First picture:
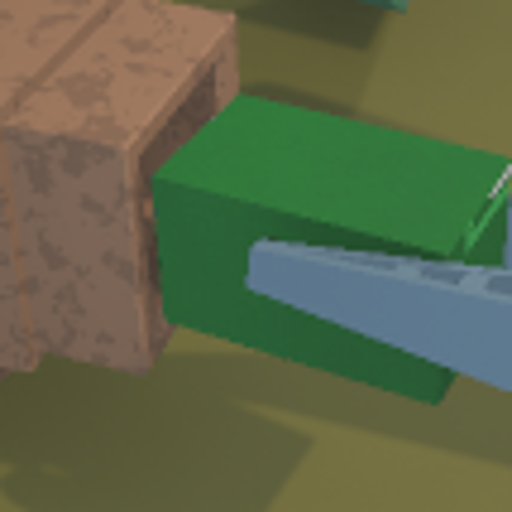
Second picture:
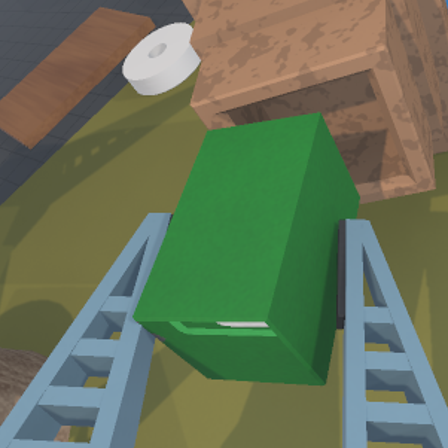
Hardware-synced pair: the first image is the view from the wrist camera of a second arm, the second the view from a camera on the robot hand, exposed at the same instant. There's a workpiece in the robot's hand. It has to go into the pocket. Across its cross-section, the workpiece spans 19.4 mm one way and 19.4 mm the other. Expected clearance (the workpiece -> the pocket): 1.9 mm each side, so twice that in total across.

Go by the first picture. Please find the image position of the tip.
(199, 205)
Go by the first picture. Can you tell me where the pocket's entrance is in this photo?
(193, 191)
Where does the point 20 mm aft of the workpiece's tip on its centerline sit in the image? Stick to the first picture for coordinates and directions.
(357, 248)
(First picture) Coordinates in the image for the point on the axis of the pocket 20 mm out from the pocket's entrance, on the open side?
(352, 223)
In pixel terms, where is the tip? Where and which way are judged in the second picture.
(286, 163)
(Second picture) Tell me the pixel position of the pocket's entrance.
(320, 151)
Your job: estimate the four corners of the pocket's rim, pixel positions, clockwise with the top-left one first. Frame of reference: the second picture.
(225, 118), (365, 78), (406, 180), (285, 206)
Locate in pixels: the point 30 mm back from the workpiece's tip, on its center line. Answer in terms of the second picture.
(239, 328)
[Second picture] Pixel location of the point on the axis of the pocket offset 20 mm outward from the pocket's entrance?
(312, 250)
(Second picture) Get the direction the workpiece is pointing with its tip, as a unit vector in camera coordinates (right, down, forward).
[0.20, -0.82, 0.53]
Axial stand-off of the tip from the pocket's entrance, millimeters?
3.0 mm
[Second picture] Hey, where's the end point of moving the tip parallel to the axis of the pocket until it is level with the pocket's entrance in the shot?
(288, 149)
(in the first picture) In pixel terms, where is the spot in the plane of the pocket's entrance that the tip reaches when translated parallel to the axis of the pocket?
(175, 200)
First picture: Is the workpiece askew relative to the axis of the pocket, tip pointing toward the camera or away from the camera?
away
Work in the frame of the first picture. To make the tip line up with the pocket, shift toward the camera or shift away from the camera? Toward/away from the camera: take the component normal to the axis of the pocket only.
away
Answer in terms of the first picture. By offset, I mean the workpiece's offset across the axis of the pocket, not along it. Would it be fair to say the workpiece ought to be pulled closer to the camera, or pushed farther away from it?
pushed
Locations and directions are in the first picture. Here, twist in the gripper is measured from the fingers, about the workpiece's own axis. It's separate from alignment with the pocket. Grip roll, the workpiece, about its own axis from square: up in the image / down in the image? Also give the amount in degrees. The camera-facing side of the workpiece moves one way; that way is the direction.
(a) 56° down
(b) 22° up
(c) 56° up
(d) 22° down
d
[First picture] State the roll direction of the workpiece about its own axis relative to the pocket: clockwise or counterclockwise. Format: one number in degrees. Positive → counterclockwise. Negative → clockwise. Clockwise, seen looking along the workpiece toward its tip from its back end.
-1
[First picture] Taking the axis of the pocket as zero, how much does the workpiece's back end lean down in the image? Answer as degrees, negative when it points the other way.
3
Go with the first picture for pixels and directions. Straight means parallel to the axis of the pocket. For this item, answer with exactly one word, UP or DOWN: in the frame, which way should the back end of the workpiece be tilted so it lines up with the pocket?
UP
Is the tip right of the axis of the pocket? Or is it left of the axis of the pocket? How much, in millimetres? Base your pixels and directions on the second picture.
left, 5.3 mm
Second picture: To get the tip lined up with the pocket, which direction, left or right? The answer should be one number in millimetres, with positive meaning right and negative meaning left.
5.3
